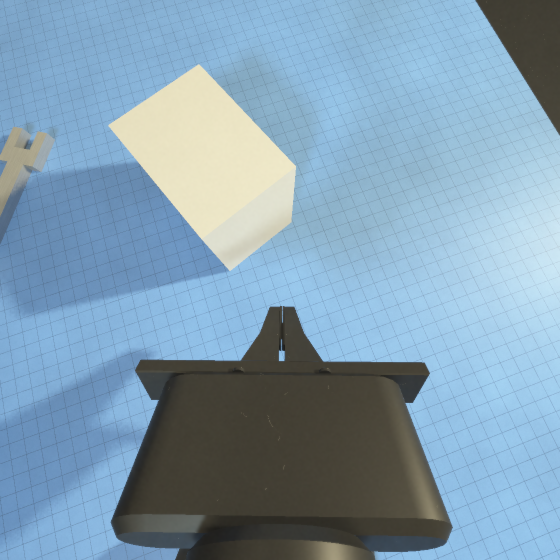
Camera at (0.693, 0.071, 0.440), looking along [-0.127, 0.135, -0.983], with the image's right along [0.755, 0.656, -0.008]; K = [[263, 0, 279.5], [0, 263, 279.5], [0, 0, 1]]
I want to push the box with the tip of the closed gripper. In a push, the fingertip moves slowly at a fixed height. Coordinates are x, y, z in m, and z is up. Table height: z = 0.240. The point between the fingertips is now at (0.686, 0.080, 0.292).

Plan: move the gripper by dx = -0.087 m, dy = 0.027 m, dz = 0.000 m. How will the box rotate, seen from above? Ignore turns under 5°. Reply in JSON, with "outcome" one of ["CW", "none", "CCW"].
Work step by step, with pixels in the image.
The push goes from (282, 308) to (203, 183).
In the image, it goes mostly up.
The center of mass is at (216, 182). Projected to the push's height, it's at (211, 170).
The push's line passes left of the center of mass.
Pushing up, left of the center of mass, turns it clockwise.
Answer: {"outcome": "CW"}
